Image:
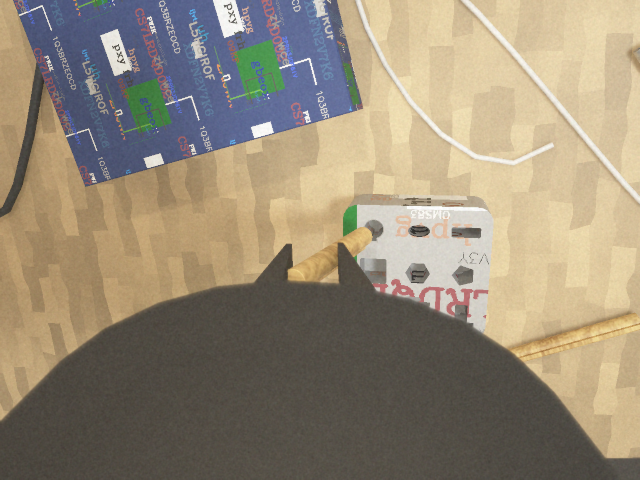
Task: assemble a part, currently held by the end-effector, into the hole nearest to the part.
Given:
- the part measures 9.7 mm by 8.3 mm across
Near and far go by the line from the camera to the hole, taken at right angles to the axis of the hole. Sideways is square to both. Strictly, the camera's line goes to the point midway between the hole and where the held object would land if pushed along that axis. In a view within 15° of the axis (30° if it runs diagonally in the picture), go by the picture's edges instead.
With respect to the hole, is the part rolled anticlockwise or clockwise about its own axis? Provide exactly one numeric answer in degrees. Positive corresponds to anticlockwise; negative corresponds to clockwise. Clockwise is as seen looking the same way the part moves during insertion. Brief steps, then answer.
Across its tip, its midline runs from [363, 246] to [363, 225]
Matched to the hole, that would run from [363, 246] to [363, 225]
So it's rolled about 0°
=> 0
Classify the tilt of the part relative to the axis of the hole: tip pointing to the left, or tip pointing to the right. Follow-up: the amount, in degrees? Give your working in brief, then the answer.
Tip at [363, 236]
50 mm back along its center line: [311, 269]
If it were straight, that would be at [344, 277]
The difference has a component of 33.6 px to the left
At about 2.9 px/mm, that's 33.6 / 2.9 = 11.6 mm
Its rear end leans asin(11.6 / 50) = 13° that way, so its tip points to the right
=> Right, 13°
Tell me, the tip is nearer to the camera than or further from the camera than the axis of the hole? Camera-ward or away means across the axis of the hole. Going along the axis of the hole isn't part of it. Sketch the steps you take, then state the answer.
Tip at [363, 236], hole at [373, 229]
Gap along the axis ≈ 18.9 mm
Pushed straight in, it lands at [368, 224]
Its miss has a component of 2.4 px nearer to the camera
Scale that way ≈ 2.04 px/mm
Offset = 2.4 / 2.04 = 1.2 mm
=> Nearer
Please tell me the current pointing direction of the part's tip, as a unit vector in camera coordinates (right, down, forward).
[0.44, -0.24, 0.87]
